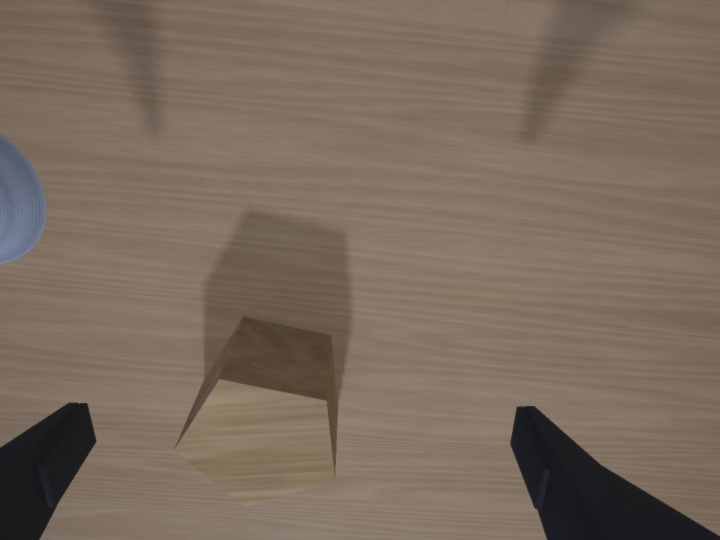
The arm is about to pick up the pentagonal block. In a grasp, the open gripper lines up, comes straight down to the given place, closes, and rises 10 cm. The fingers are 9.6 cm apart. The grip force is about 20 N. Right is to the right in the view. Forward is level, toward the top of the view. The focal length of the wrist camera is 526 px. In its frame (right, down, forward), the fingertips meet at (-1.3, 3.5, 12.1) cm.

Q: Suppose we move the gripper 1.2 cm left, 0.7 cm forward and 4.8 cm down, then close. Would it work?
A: No

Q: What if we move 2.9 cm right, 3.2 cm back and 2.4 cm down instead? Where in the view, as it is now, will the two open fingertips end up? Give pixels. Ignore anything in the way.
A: (252, 451) and (576, 453)
